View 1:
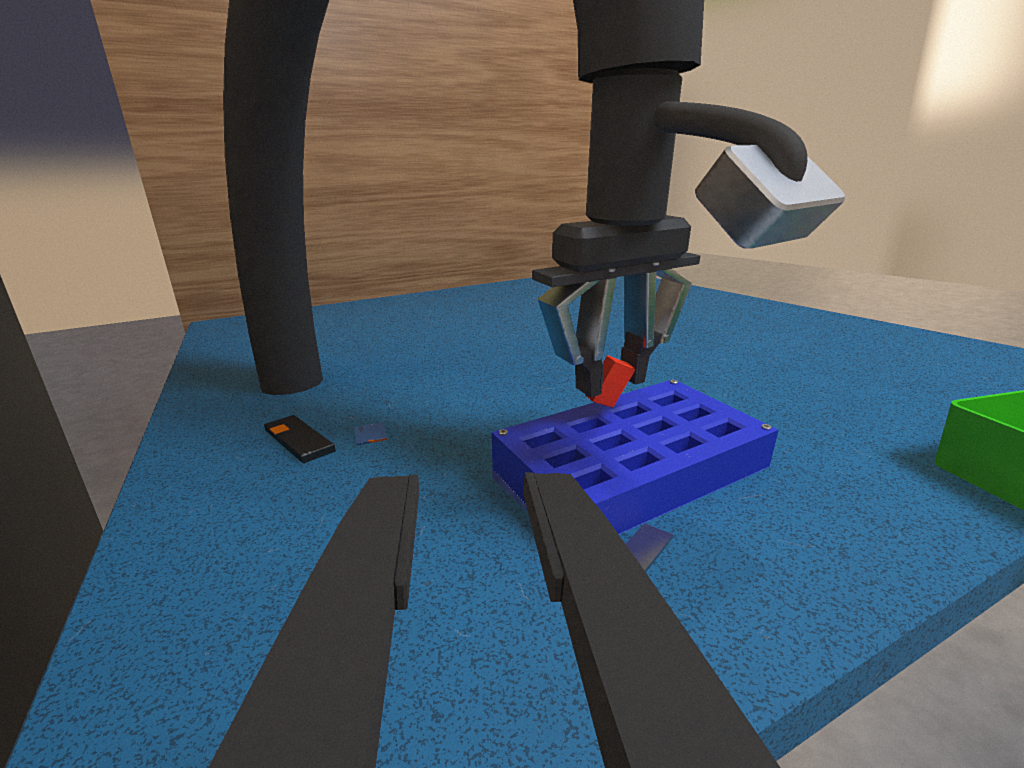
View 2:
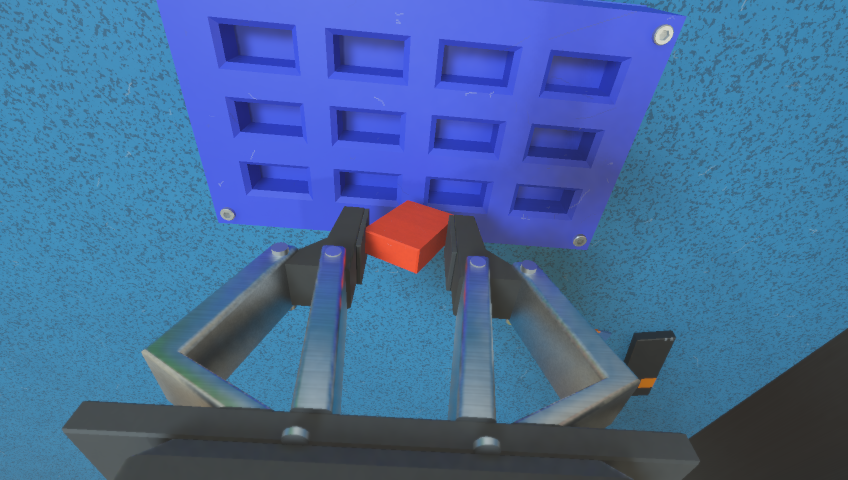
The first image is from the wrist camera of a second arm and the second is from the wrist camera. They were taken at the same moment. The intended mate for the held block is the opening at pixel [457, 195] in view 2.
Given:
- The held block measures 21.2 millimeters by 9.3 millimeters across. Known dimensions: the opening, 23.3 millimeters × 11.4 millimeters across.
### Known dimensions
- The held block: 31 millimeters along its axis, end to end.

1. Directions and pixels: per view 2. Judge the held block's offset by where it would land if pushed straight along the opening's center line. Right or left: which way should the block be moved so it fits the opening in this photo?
right
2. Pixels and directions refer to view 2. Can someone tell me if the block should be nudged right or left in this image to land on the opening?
It should be nudged right.
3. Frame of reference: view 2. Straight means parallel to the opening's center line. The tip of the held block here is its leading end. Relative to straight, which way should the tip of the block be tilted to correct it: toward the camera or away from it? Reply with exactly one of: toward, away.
toward
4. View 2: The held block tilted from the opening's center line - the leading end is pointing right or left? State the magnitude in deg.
26 degrees right
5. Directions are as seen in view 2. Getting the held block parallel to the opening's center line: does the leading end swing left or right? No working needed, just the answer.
Left
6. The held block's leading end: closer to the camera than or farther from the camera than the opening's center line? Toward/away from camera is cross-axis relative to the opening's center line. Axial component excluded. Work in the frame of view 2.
Farther
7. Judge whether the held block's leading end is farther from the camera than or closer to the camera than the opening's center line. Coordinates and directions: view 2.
Farther
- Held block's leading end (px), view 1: (598, 401)
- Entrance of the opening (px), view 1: (589, 423)
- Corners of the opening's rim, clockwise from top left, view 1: (569, 423), (597, 415), (608, 422), (580, 431)
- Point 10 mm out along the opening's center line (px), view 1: (589, 409)
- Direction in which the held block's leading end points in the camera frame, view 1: [-0.45, 0.86, 0.26]
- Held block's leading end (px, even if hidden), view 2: (430, 217)
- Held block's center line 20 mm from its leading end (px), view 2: (405, 238)
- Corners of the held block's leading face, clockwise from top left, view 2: (409, 201), (455, 216), (452, 234), (407, 219)
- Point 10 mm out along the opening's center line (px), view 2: (458, 208)
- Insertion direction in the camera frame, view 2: [0.01, -0.59, 0.80]
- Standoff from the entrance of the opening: 11.5 mm
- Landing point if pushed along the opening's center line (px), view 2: (430, 202)
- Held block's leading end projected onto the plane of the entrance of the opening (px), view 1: (597, 416)
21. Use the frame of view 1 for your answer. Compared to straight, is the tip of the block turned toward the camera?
Yes
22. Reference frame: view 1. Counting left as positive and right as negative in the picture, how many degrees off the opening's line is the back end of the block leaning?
-25°
